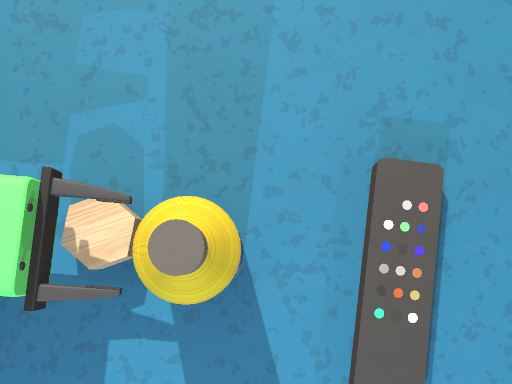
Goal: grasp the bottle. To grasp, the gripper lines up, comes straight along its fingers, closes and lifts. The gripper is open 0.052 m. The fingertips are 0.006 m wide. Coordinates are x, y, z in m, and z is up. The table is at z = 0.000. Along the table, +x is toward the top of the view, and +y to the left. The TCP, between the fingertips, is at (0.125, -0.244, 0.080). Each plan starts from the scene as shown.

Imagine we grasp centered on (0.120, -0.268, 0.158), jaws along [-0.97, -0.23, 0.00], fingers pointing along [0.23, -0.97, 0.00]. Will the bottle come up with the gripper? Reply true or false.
false

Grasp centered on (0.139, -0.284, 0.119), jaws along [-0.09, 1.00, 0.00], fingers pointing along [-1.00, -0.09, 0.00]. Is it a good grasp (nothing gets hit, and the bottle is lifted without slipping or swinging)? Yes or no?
No

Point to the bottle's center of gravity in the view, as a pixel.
(194, 251)
